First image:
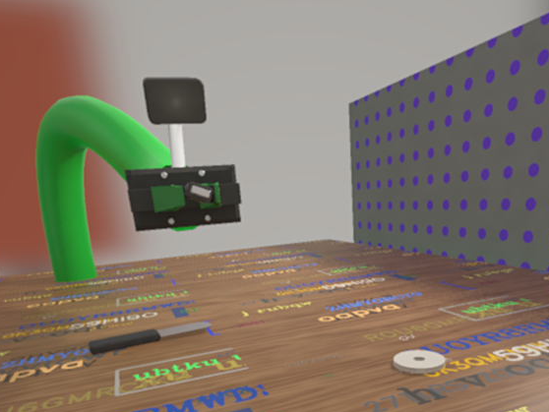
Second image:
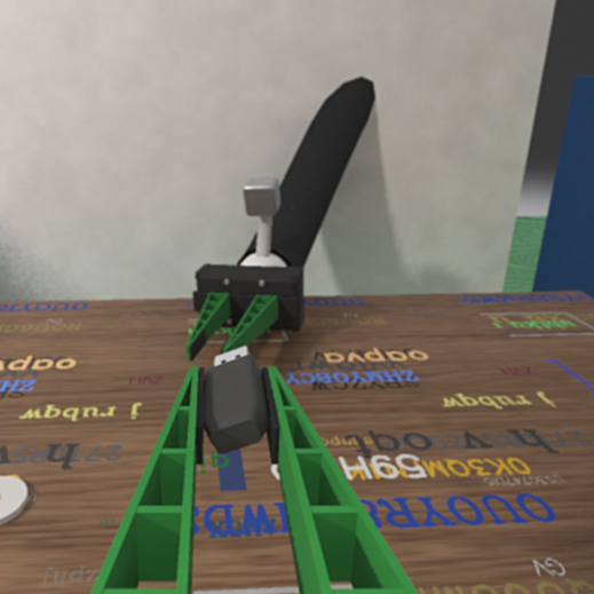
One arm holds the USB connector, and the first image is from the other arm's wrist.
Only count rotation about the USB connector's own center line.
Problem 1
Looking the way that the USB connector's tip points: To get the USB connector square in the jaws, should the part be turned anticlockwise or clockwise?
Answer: Clockwise
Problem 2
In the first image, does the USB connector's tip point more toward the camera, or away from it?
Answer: Toward
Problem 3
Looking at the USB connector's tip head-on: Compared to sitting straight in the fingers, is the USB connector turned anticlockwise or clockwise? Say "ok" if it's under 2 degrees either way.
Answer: Clockwise
